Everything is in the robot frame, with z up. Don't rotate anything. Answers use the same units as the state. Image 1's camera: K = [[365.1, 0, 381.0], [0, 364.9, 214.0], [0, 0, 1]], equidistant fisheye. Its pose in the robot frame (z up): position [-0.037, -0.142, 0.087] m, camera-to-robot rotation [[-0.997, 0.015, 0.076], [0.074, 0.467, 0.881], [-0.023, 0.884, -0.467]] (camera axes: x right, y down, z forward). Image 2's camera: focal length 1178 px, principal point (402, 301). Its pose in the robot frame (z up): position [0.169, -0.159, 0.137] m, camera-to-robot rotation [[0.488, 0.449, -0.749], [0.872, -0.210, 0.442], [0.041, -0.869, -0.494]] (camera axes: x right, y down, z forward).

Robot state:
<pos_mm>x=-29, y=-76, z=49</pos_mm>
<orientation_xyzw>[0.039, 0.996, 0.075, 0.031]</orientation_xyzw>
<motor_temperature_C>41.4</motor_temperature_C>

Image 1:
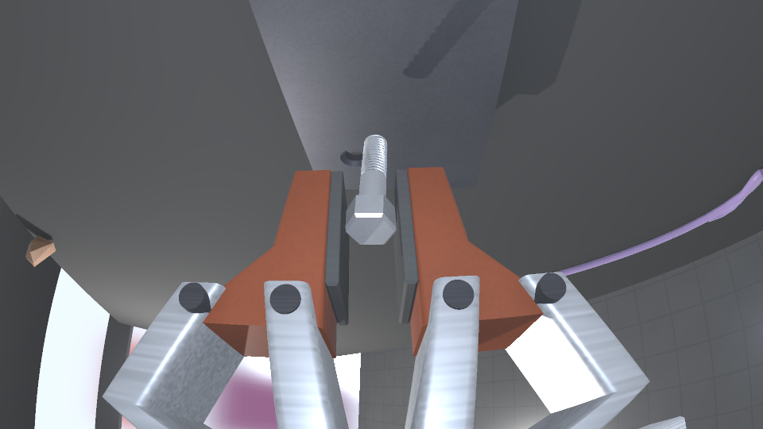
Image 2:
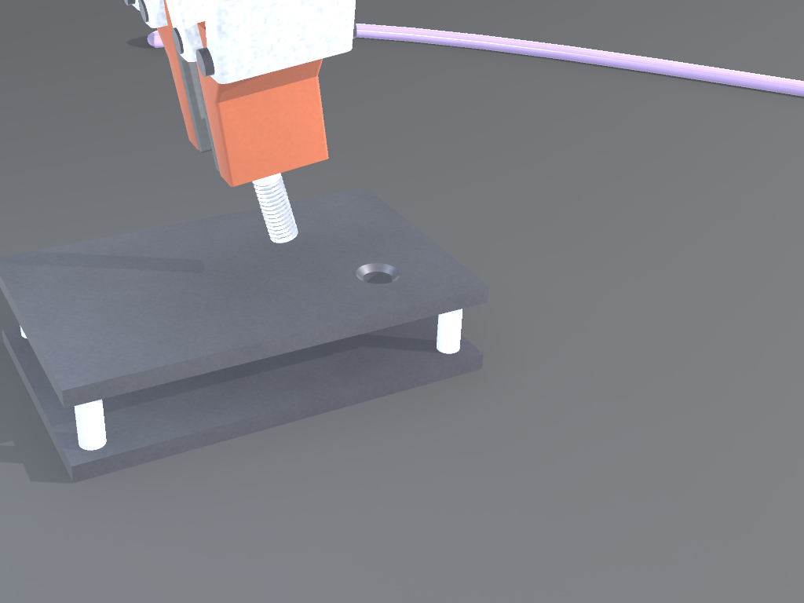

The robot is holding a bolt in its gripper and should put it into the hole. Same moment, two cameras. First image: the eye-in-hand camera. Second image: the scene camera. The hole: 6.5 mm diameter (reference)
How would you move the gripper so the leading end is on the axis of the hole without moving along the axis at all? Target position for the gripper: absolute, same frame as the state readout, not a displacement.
x=-21, y=-58, z=49
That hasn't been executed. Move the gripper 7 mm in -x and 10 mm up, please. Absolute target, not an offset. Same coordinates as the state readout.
x=-36, y=-76, z=59
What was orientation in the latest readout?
[0.039, 0.996, 0.075, 0.031]
